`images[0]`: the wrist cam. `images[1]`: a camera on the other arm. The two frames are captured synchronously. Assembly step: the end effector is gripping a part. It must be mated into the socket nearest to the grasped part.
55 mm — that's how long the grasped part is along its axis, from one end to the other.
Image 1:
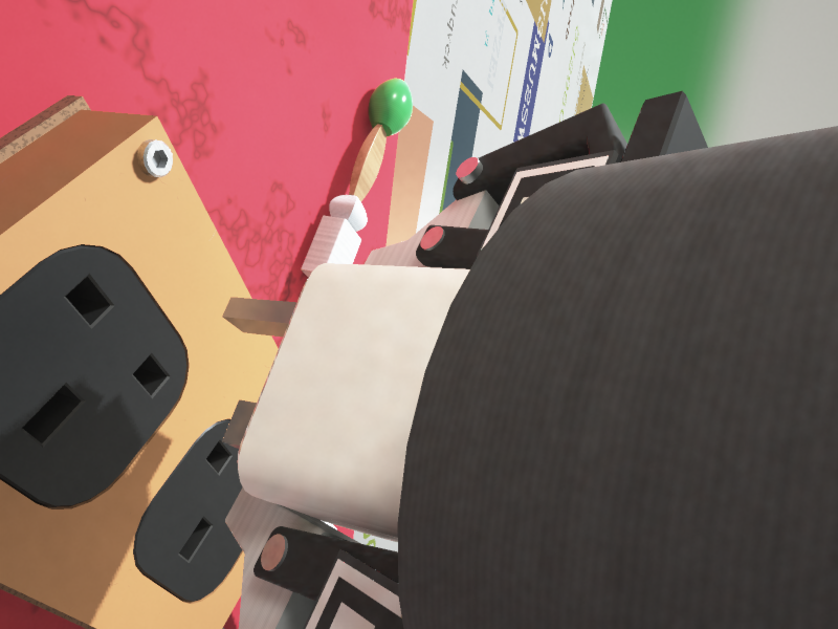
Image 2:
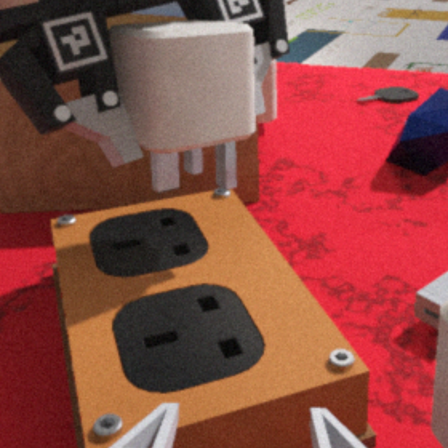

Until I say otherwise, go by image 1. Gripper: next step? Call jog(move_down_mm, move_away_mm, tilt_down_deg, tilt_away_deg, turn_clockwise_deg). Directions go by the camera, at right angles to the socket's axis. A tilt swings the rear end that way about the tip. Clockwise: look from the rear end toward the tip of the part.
jog(8.0, -14.0, 5, 5, 16)
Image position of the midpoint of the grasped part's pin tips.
[250, 385]
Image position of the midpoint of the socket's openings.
[86, 380]
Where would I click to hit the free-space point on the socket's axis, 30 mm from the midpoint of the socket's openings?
[216, 424]
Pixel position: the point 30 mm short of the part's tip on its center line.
[388, 408]
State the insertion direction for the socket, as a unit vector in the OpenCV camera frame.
[-0.91, -0.19, 0.36]
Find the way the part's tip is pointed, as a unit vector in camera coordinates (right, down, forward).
[-0.90, -0.08, 0.42]
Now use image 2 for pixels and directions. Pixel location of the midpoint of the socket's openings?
[147, 239]
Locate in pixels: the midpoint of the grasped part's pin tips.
[185, 185]
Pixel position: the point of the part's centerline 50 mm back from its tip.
[179, 39]
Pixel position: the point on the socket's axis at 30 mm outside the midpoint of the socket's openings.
[141, 163]
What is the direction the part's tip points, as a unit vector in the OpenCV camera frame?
[0.02, 0.98, 0.21]
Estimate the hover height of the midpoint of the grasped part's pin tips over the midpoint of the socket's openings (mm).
23.4 mm
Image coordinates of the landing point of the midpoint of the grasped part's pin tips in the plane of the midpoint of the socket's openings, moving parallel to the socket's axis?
[189, 245]
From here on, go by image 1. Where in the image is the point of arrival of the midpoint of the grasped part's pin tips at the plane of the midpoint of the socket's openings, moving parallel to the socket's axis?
[159, 358]
